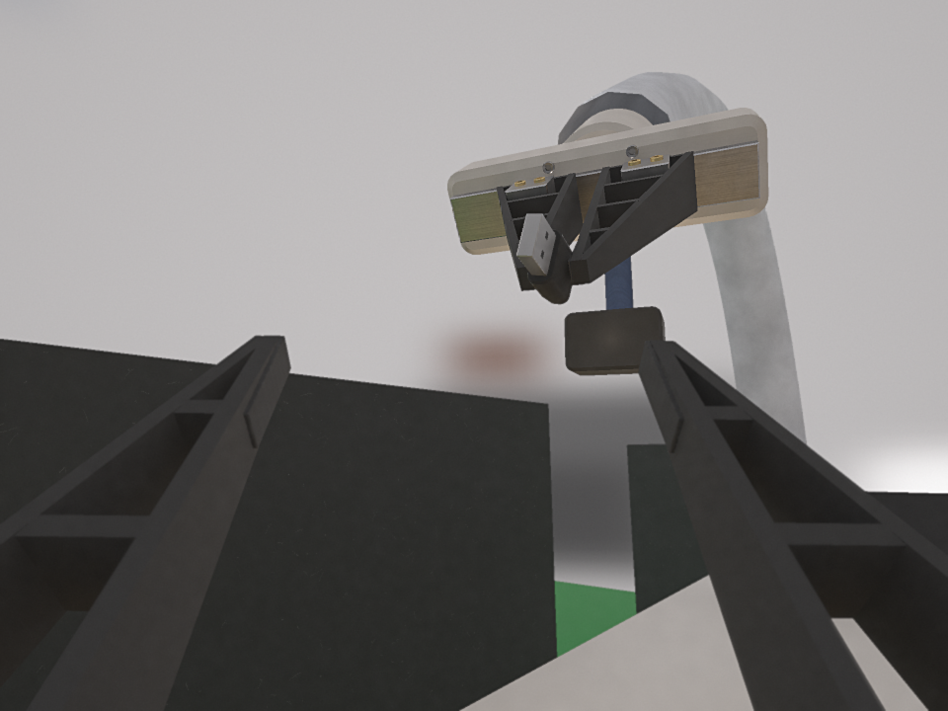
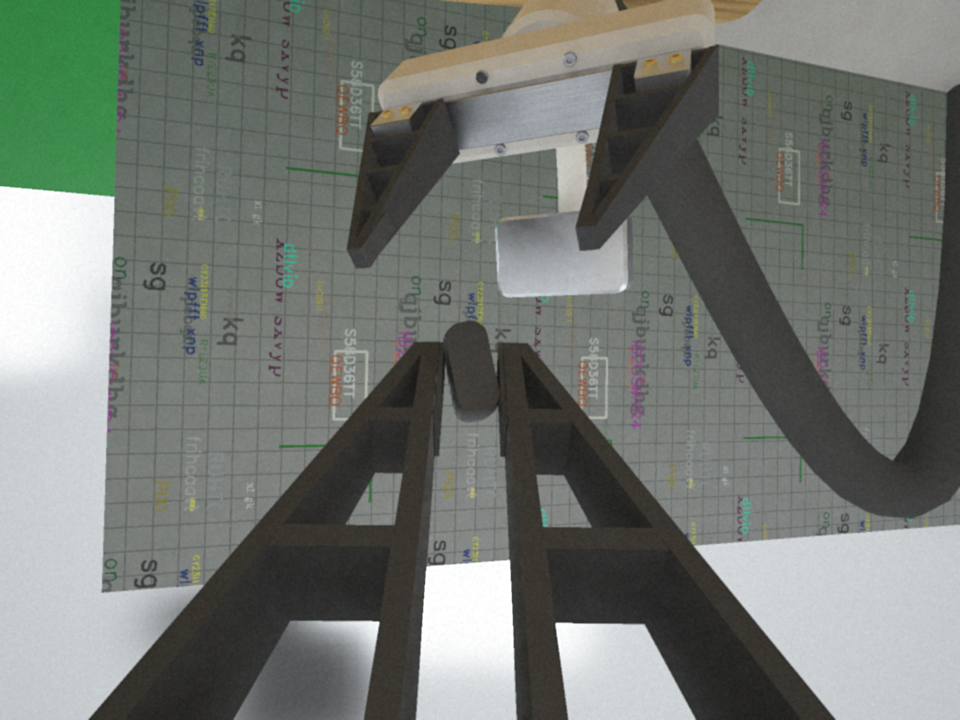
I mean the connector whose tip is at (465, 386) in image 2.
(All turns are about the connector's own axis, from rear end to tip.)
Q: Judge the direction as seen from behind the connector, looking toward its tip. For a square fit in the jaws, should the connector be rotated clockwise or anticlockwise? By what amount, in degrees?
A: Clockwise, 12.1°

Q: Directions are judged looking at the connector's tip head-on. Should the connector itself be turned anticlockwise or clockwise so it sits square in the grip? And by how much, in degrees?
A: Anticlockwise, 12.1°

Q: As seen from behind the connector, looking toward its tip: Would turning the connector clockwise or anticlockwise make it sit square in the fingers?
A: Clockwise

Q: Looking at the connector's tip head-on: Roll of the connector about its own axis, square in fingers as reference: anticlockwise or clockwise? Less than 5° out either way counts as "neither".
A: Clockwise
